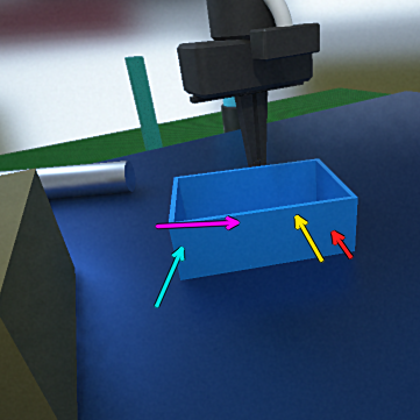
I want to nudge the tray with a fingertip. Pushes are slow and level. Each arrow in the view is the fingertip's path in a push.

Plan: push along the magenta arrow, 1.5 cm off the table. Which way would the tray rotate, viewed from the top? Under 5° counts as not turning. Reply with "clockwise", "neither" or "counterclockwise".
neither
